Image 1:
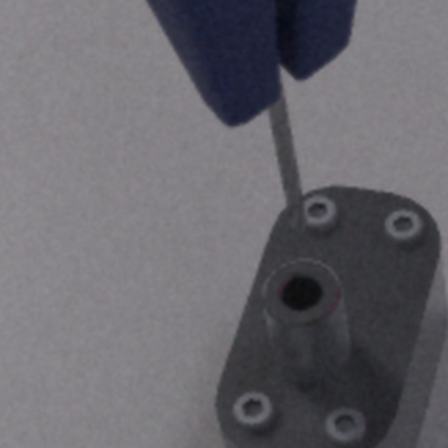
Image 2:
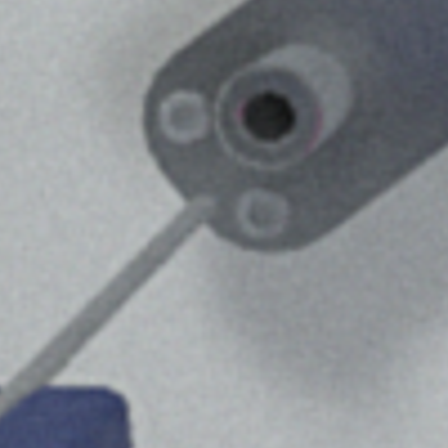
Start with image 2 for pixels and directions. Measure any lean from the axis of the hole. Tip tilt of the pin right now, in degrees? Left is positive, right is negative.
-5°
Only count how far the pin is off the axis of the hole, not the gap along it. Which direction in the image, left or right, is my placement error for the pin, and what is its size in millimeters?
Left, 1 mm
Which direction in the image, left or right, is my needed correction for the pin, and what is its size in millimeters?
Right, 1 mm
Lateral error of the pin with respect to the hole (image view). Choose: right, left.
Left
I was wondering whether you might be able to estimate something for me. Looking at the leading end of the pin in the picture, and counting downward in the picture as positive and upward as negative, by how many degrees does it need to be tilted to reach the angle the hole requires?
+7°
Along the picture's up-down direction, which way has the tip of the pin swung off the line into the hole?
Upward
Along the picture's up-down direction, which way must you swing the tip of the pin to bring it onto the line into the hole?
Downward
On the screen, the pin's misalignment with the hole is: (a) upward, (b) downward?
(b) downward
